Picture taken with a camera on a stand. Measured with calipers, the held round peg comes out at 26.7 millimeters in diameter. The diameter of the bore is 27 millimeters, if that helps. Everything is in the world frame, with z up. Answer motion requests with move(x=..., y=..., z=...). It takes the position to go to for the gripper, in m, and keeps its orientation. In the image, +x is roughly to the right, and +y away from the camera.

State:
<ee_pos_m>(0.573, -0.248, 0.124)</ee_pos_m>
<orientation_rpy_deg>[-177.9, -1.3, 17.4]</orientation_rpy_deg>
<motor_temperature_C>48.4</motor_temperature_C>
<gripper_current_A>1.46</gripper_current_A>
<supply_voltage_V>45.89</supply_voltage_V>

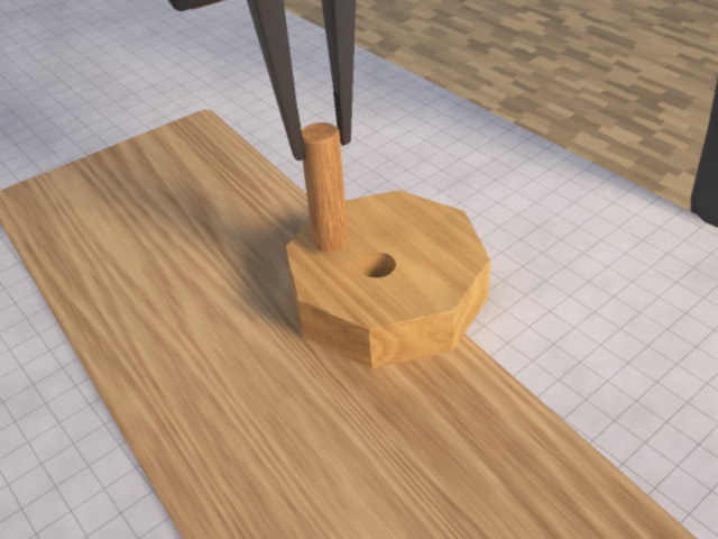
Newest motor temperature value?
48.4 C

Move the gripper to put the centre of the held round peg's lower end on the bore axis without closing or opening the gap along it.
move(x=0.603, y=-0.275, z=0.124)
